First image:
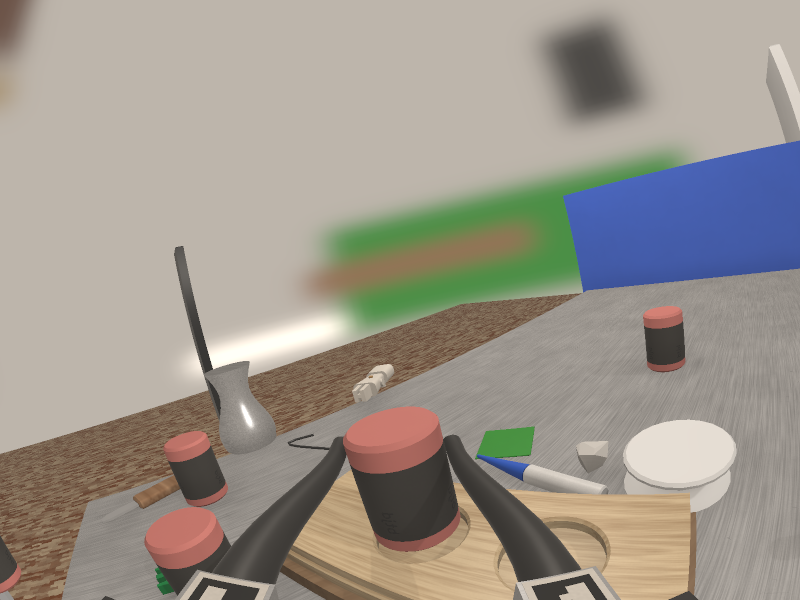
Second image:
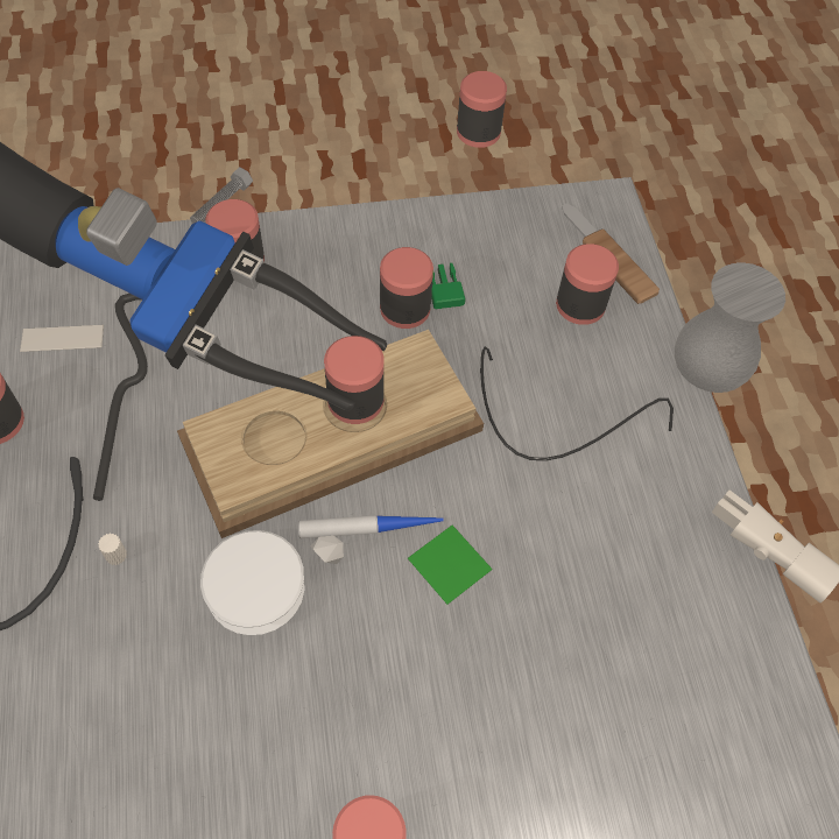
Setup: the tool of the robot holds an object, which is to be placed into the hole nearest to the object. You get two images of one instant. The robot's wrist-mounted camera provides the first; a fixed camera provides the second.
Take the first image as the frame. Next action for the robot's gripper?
It's lined up and straight, so slide it straight in.
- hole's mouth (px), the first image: [421, 529]
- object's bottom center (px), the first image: [417, 525]
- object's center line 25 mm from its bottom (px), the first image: [405, 482]
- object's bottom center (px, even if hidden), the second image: [355, 401]
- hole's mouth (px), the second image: [355, 404]
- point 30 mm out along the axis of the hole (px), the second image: [354, 381]
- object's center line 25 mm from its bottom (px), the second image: [355, 382]
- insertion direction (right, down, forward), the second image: [-0.03, 0.51, 0.86]
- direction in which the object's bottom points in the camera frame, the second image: [-0.04, 0.51, 0.86]
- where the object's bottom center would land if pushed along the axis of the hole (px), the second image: [355, 403]
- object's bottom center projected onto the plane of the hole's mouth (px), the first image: [419, 529]

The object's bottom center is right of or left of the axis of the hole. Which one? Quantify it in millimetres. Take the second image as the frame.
1 mm right
